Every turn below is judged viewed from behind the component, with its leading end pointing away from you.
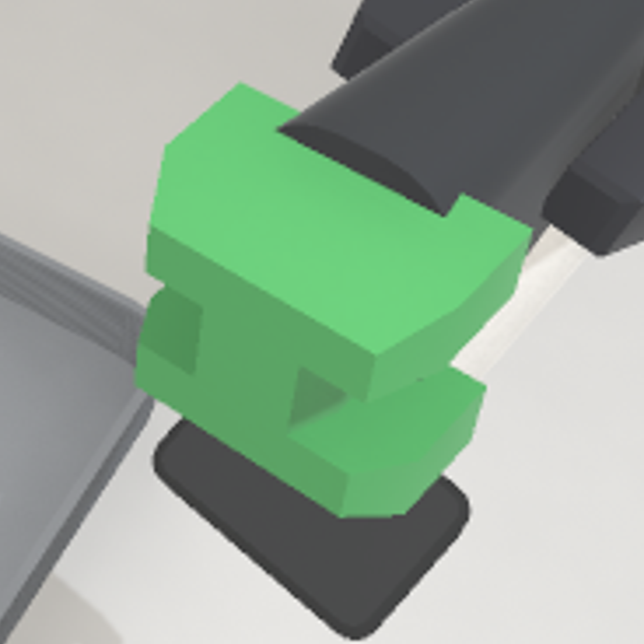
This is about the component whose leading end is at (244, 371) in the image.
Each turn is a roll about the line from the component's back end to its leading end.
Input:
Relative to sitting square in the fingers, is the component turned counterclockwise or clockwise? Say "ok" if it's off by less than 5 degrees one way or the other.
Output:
clockwise
